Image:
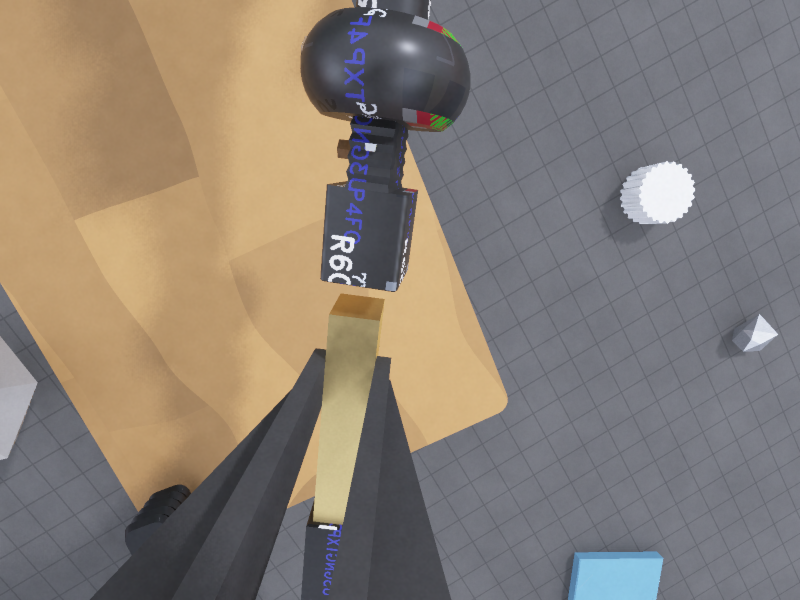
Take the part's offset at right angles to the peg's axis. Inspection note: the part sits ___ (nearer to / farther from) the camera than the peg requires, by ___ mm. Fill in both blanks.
Nearer to, 2 mm
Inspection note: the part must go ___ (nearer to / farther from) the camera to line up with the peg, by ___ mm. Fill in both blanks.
Farther from, 2 mm
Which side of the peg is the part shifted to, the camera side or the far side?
The camera side, 2 mm.
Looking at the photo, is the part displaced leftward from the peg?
No
